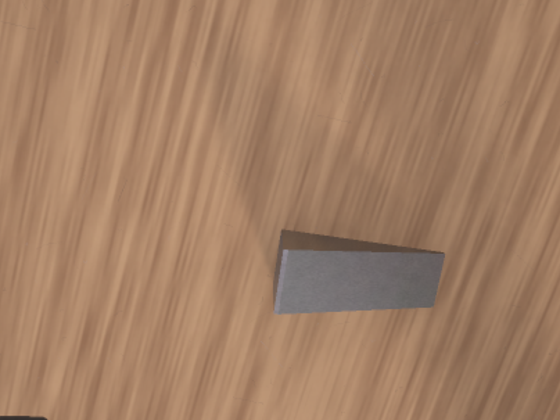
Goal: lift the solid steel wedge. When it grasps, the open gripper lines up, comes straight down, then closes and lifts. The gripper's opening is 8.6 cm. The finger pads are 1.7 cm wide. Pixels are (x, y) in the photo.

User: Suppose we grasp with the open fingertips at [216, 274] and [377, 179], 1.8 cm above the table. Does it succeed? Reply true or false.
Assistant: false
